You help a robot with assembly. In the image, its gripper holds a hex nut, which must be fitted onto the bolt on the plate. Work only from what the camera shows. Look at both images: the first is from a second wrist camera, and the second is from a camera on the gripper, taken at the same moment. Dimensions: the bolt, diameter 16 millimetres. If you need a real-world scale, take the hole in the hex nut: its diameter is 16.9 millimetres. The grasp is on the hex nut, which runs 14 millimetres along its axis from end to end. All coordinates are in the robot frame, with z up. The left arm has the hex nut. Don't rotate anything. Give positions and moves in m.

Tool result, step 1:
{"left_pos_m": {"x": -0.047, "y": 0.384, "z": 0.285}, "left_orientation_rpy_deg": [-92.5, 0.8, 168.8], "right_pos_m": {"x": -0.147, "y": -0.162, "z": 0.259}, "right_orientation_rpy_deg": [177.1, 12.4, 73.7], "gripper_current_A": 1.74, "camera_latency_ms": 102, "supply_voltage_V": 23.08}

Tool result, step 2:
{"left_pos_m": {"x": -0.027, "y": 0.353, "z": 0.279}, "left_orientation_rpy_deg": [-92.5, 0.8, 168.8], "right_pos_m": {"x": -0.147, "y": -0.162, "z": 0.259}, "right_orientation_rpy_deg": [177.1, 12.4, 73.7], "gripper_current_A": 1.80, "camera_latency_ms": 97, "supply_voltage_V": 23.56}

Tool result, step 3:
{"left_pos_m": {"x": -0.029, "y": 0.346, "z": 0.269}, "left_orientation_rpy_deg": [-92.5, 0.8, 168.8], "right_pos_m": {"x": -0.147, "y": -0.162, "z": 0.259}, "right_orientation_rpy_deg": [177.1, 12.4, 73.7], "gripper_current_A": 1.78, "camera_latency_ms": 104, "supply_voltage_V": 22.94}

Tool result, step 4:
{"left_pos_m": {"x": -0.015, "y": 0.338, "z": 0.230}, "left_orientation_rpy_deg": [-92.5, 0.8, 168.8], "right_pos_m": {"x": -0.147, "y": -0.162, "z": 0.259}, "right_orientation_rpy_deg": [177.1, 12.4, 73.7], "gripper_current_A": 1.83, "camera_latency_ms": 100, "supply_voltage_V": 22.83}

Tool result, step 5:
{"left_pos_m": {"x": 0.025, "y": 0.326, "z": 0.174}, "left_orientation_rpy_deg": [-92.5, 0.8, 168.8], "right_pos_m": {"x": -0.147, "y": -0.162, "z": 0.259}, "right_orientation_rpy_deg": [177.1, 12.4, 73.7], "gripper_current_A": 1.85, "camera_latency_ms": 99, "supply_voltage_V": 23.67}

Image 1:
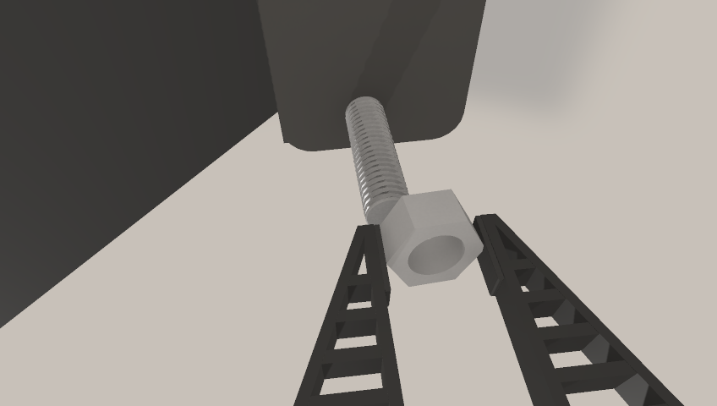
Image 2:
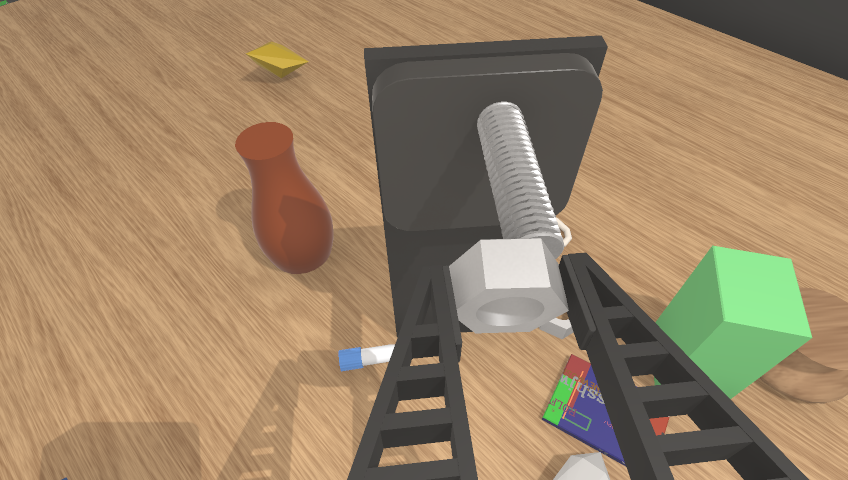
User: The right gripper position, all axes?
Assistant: {"x": -0.147, "y": -0.162, "z": 0.259}
